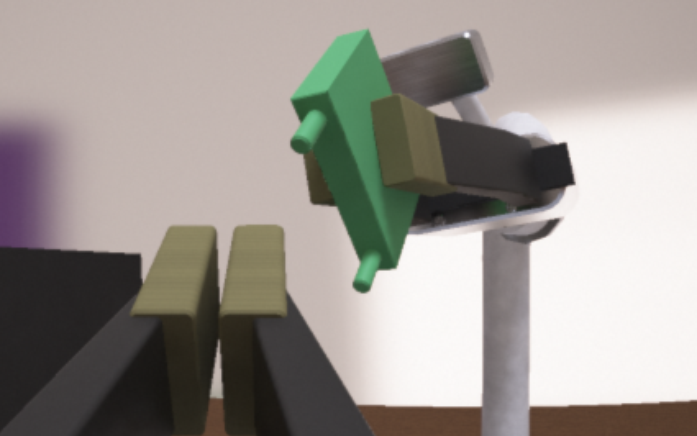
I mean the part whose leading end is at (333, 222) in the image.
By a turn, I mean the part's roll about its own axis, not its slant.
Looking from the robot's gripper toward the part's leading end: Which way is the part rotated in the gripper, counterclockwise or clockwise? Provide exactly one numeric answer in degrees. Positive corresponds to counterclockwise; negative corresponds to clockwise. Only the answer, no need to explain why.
6
